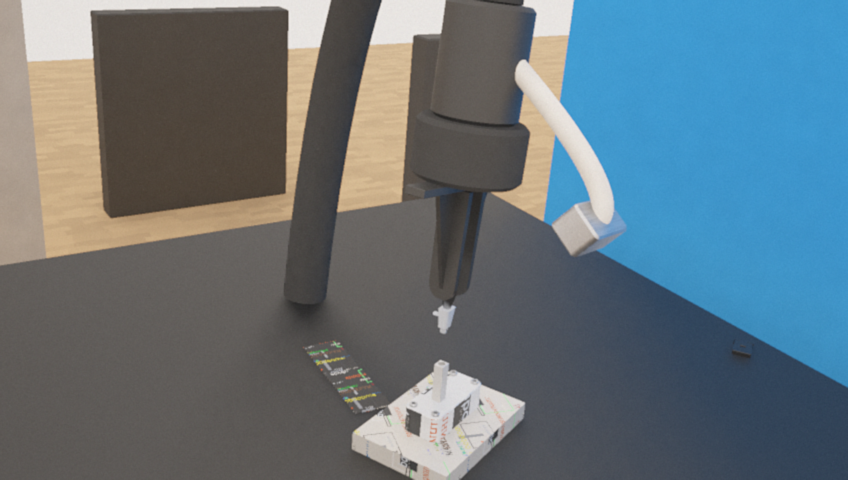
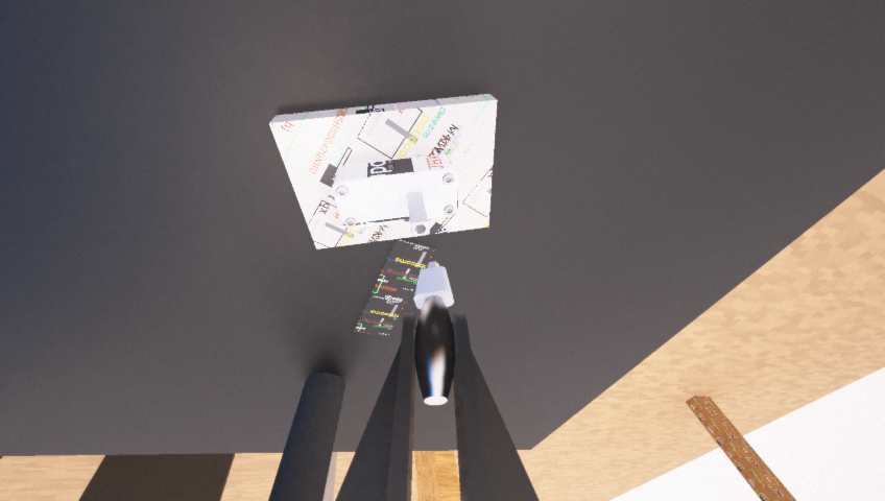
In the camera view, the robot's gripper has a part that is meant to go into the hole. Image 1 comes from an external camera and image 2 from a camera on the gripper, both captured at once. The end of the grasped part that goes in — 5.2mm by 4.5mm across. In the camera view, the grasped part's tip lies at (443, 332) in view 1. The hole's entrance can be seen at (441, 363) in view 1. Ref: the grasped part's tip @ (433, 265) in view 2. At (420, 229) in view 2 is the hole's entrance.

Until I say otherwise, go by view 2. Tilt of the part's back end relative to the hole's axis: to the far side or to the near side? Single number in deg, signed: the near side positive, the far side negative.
0

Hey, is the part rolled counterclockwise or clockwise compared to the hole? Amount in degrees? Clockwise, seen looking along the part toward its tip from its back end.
Can't tell exactly from this view: somewhere between 2° clockwise and 26° counterclockwise. I'd look again from closer, or from another side.

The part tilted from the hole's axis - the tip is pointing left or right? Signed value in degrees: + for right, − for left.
7

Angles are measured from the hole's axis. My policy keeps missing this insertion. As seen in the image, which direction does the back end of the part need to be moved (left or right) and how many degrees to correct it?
Right, 7 degrees

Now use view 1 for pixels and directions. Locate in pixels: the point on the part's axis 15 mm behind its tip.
(446, 313)

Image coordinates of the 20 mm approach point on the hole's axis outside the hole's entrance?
(443, 340)

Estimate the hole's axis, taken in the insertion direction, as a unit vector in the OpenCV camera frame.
[-0.07, 0.92, 0.39]

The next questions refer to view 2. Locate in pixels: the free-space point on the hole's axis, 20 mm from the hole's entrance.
(425, 254)

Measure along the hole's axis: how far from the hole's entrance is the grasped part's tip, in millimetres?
28.0 mm

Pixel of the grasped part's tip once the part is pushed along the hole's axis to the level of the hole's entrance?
(425, 228)

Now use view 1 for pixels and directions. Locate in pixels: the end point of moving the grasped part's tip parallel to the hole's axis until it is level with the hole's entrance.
(440, 365)

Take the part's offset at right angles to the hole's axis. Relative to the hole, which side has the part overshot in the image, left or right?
Left
